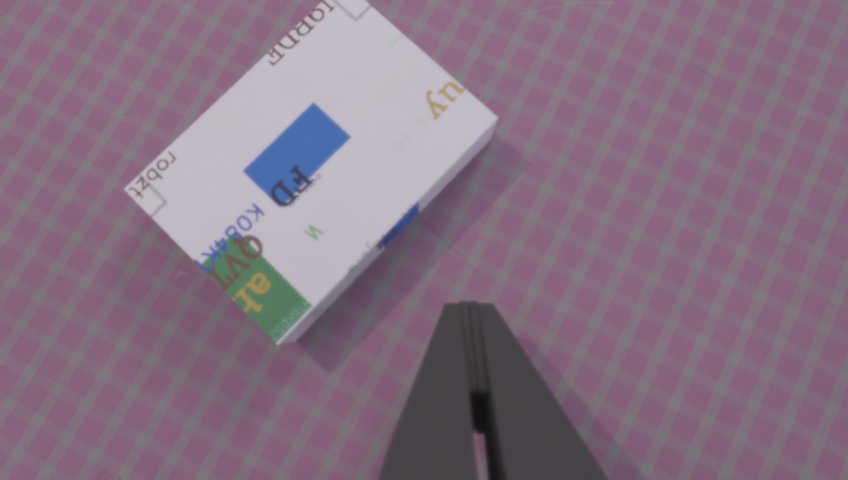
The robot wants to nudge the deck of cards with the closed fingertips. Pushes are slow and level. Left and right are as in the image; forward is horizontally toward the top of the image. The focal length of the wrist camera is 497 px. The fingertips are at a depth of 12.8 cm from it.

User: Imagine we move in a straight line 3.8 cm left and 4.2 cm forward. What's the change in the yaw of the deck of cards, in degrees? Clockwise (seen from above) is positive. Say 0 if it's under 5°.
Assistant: 0
